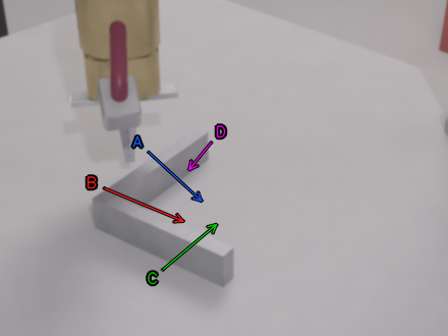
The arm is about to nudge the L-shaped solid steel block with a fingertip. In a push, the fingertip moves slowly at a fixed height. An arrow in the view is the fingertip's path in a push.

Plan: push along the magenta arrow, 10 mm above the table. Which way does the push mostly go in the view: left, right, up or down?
down

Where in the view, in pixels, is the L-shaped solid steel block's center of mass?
(160, 204)

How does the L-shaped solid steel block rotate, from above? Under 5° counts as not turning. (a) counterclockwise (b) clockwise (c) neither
c
